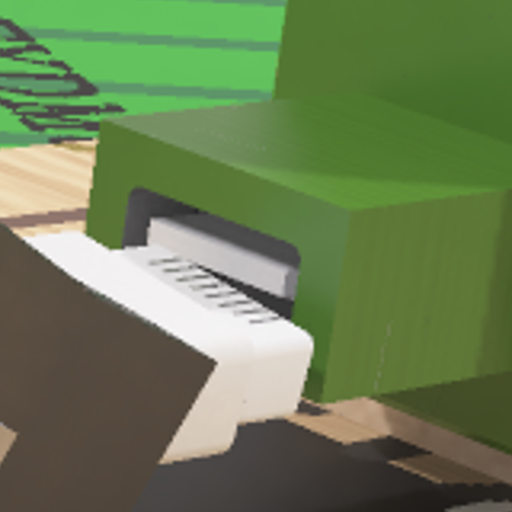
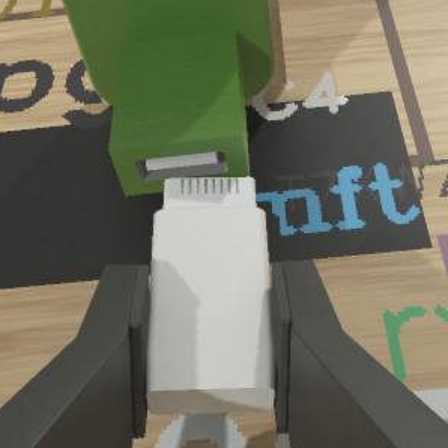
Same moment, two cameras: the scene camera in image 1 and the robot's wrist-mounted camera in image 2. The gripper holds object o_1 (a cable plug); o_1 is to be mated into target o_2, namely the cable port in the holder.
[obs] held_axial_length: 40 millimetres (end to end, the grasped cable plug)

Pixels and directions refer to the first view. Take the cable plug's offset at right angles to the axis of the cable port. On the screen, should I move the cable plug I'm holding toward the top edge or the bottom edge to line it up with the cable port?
top

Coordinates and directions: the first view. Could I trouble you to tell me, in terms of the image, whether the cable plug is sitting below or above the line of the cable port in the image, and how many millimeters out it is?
Below, 5.3 mm

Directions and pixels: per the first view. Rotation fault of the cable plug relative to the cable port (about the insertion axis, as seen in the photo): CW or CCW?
CW

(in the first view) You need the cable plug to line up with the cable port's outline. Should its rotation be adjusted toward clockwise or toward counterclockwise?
It should be adjusted toward counterclockwise.

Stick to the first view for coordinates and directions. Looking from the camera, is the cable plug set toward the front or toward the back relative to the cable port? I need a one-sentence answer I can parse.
It is set toward the front.

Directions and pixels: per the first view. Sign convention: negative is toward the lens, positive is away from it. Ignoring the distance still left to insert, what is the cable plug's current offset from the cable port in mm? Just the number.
-3.3
